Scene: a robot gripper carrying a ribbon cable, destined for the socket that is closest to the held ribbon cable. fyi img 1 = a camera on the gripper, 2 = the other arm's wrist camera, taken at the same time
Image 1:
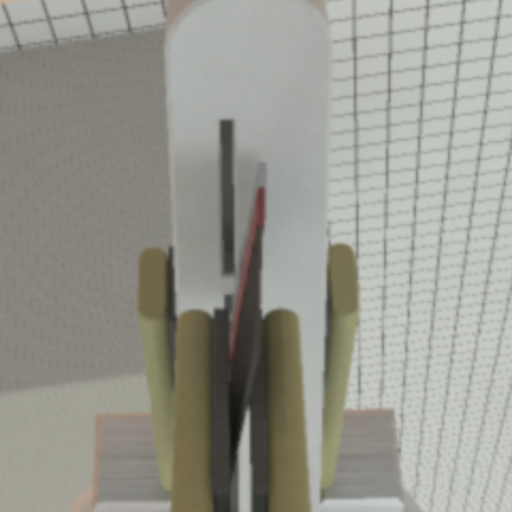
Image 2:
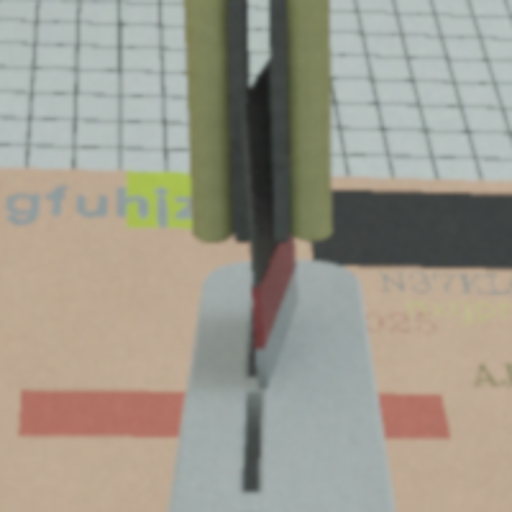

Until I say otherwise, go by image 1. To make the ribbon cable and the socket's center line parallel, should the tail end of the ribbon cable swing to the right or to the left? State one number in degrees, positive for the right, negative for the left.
4
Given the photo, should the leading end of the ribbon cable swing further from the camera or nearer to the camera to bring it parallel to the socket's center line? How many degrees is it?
3° further
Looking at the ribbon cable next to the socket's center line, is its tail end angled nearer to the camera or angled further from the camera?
further
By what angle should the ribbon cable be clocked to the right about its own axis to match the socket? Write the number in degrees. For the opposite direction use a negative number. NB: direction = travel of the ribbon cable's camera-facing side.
-8
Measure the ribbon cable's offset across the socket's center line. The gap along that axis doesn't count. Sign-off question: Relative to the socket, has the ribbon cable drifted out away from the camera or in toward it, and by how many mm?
Out away from the camera, 4.0 mm
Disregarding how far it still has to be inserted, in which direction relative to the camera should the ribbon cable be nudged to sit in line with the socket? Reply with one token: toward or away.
toward
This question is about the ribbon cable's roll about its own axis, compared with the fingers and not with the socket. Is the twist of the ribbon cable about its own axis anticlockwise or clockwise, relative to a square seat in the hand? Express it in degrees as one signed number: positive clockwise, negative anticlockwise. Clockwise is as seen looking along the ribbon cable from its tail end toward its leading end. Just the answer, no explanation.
8
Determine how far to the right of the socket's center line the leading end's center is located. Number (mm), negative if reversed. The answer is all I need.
2.2
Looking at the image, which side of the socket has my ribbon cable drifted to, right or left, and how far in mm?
Right, 2.2 mm
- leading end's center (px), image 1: [249, 233]
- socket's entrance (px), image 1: [227, 201]
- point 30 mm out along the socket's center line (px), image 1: [234, 403]
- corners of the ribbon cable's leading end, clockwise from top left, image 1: [258, 162], [266, 163], [240, 299], [232, 298]
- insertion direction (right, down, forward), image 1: [0.00, -0.51, 0.86]
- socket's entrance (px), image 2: [256, 336]
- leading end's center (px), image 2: [279, 342]
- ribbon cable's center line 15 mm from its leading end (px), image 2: [269, 196]
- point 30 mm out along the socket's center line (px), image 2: [255, 39]
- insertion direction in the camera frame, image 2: [0.00, 0.97, 0.26]
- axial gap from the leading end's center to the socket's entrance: 0.9 mm
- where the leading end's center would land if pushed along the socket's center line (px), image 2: [279, 350]
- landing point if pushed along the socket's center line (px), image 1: [248, 228]
